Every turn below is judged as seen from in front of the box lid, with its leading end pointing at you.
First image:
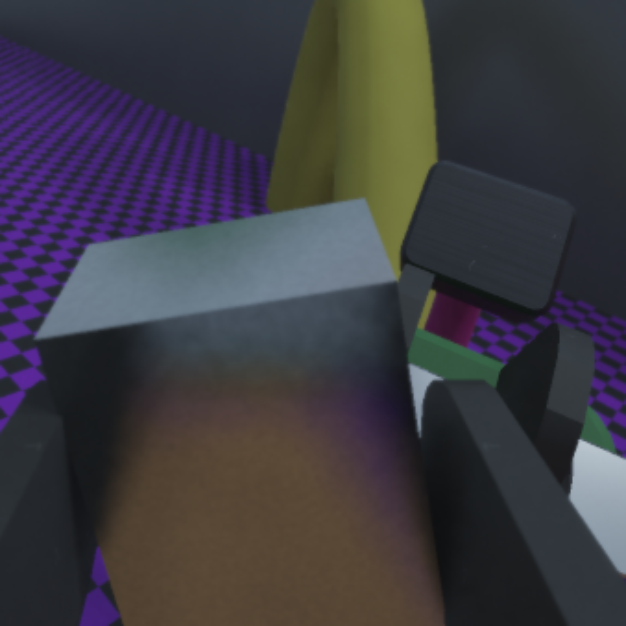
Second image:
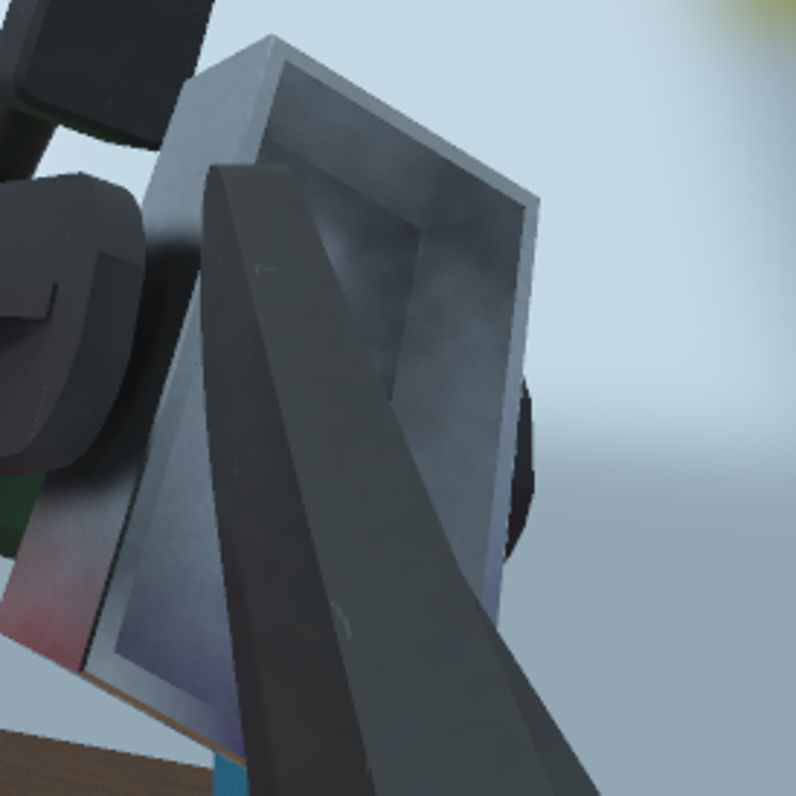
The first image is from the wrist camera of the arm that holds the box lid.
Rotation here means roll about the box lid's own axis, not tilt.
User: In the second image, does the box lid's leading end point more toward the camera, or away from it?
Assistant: Toward
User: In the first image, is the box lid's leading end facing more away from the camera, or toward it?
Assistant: Away
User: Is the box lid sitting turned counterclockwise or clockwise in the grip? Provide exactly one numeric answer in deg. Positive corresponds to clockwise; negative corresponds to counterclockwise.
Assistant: 10
